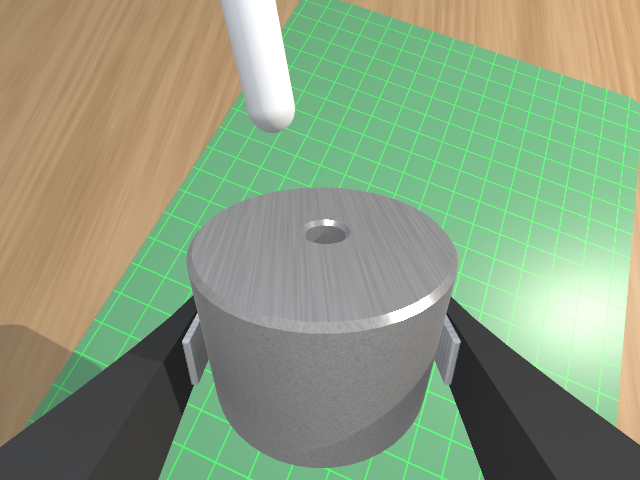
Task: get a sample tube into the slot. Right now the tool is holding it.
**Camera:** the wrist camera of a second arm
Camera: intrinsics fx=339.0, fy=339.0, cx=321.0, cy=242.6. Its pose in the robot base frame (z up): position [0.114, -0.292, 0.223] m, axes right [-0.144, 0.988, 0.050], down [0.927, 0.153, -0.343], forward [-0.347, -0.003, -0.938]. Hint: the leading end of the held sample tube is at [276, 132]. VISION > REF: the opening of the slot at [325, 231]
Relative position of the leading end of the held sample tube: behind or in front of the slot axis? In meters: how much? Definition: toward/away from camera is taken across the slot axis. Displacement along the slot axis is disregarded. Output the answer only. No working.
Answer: in front, 0.0012 m
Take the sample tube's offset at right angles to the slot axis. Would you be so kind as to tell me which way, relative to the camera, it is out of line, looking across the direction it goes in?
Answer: Toward the camera
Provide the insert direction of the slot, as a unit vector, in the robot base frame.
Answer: [0.62, 0.12, -0.78]
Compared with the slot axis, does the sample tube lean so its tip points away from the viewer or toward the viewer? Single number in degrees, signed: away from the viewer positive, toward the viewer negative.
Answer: -4.8
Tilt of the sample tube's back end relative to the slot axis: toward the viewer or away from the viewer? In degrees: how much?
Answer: away, 4.8°
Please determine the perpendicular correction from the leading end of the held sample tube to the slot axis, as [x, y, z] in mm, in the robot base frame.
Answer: [-2.6, 8.8, -0.7]
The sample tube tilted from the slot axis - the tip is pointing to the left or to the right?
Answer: right
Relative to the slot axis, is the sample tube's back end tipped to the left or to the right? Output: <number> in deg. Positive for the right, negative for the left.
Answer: -9.5
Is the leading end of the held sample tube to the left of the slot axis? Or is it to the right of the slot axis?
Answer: left
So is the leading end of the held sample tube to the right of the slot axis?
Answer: no
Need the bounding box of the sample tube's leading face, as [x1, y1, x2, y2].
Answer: [266, 129, 286, 134]
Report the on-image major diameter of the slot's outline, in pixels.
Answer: 41 px
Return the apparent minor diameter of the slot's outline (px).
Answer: 20 px
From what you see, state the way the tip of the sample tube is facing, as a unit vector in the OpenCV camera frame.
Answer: [0.16, 0.88, 0.44]
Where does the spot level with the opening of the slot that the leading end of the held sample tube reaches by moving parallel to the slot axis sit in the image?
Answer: [282, 234]
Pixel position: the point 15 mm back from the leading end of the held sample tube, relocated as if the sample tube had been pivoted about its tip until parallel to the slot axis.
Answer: [270, 32]
